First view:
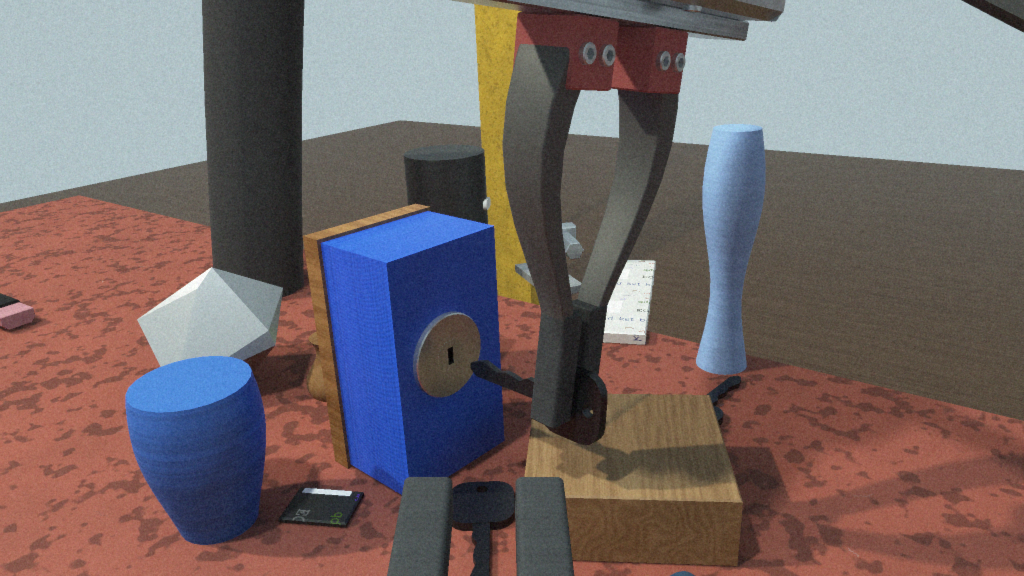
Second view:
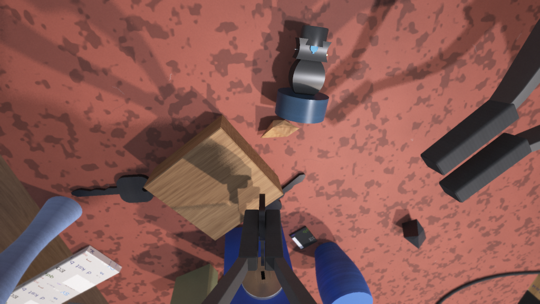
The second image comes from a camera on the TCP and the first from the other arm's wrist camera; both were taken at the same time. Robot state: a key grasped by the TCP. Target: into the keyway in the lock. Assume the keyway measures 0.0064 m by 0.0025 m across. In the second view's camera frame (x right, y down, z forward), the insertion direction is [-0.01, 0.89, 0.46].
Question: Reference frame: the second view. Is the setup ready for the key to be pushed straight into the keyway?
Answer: Not yet. Roll the key 7° anticlockwise, as seen from its back end. Then push it straight in.
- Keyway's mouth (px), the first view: (450, 355)
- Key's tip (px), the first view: (472, 364)
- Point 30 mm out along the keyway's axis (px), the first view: (514, 381)
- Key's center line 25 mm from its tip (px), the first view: (528, 385)
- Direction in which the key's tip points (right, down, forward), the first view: [-0.74, -0.21, 0.64]
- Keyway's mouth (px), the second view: (263, 275)
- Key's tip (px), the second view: (262, 264)
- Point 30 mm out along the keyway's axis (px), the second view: (262, 244)
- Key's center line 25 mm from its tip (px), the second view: (262, 238)
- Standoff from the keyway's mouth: 10.7 mm
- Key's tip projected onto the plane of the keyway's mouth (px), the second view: (262, 275)
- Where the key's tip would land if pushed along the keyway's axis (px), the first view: (450, 355)
